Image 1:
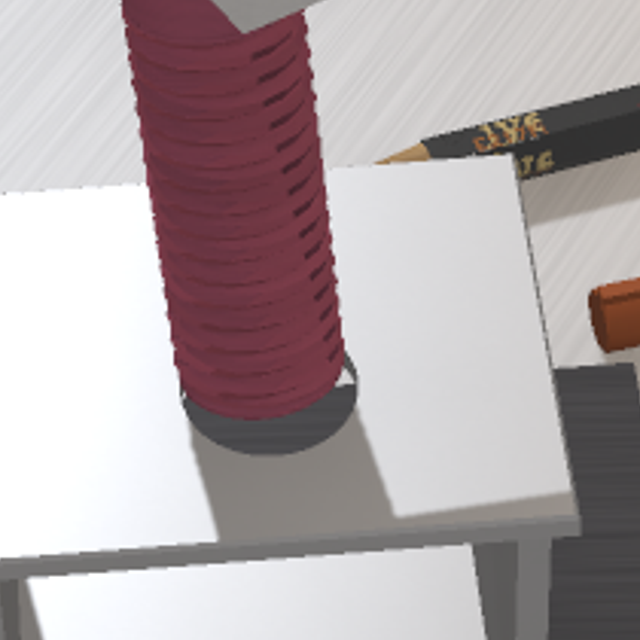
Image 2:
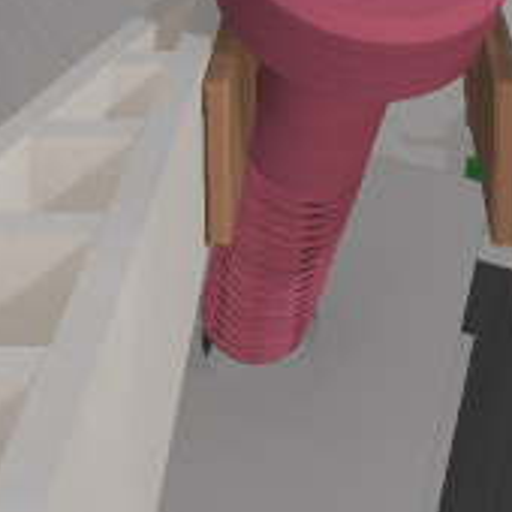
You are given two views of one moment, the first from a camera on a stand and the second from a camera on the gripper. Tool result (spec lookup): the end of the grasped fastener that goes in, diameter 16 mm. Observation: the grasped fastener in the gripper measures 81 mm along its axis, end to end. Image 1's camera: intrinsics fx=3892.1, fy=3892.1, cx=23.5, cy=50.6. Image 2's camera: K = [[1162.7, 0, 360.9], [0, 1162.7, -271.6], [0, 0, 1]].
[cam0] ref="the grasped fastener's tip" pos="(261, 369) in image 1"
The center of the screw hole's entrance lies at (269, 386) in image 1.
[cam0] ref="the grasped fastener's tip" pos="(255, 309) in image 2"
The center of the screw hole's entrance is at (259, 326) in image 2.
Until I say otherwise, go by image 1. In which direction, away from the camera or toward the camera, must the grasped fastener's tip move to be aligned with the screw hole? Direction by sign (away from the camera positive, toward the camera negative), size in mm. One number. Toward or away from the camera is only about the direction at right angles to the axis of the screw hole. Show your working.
Image 1: lower end at (261, 369), screw hole at (269, 386)
Image 2: lower end at (255, 309), screw hole at (259, 326)
Let g be the gap along the axis, d the offset away from image 1's camera, and s the offset to the right in image 1
s ≈ -0.6 mm
In image 1 it looks 1.6 mm out along the axis: 0.65 g + 0.76 d = 1.6
In image 2 it looks 2.2 mm out along the axis: 0.44 g - 0.44 d - 0.78 s = 2.2
Solving: g = 3.3 mm, d = -0.7 mm
Answer: 0.7

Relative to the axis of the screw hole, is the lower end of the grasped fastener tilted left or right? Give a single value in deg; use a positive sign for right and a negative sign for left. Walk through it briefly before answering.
Lower end at (261, 369)
30 mm back along its center line: (225, 103)
If it were straight, that would be at (251, 144)
The difference has a component of 23.6 px left
At about 11.48 px/mm, that's 23.6 / 11.48 = 2.1 mm
Its upper end leans asin(2.1 / 30) = 4° that way, so its lower end points right
Answer: 4

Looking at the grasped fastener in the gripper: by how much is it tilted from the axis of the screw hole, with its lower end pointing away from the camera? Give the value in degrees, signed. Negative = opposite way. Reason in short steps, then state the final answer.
Lower end at (261, 369)
30 mm back along its center line: (225, 103)
If it were straight, that would be at (251, 144)
The difference has a component of 46.9 px away from the camera
At about 8.24 px/mm, that's 46.9 / 8.24 = 5.7 mm
Its upper end leans asin(5.7 / 30) = 11° that way, so its lower end points toward the camera
Answer: -11
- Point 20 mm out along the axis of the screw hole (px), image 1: (262, 241)
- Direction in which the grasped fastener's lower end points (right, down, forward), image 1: [0.14, 0.82, 0.55]
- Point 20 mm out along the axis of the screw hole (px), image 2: (251, 251)
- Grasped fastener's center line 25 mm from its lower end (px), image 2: (284, 213)
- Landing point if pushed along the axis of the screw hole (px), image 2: (256, 320)
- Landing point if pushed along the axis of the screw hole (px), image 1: (262, 392)

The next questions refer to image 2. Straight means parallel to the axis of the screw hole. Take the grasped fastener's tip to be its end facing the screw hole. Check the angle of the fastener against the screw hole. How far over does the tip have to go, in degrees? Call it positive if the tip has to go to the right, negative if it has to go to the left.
+11°
